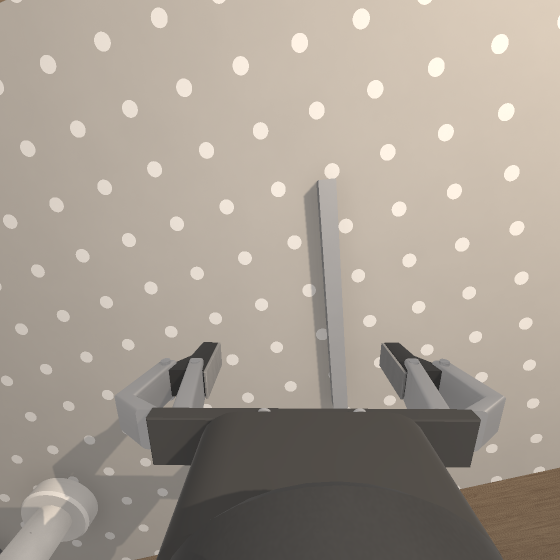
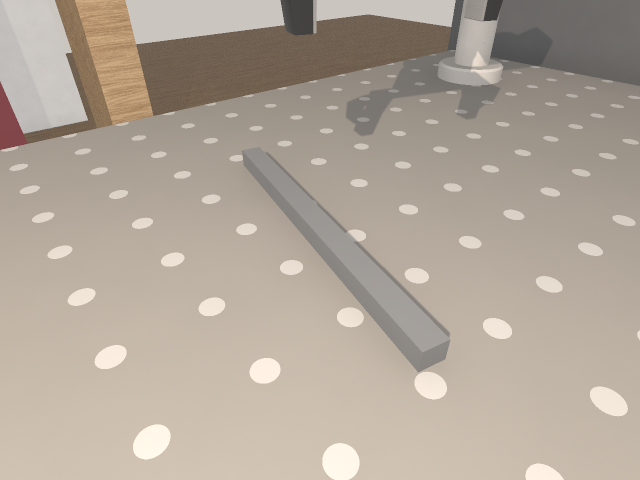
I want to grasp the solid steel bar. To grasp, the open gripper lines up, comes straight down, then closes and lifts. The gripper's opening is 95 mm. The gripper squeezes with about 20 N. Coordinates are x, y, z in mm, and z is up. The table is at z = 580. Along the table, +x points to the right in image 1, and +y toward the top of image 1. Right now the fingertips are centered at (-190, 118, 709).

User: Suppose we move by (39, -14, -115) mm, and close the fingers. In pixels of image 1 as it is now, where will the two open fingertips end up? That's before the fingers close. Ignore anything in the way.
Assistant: (285, 307) and (376, 307)

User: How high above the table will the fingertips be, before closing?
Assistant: 14 mm

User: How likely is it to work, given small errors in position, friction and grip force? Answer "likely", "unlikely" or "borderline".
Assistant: borderline

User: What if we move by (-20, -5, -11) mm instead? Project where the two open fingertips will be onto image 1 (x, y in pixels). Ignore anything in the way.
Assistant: (195, 350) and (342, 350)

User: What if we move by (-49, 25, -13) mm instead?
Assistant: (146, 306) and (297, 306)

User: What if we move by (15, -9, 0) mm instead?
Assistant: (247, 366) and (403, 367)

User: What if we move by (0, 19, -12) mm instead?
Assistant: (224, 317) and (376, 317)

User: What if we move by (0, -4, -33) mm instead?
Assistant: (232, 335) and (363, 335)

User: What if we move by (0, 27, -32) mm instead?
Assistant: (230, 293) and (367, 293)

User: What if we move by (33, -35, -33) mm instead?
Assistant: (277, 373) and (403, 373)

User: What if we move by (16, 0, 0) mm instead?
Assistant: (248, 353) and (407, 354)
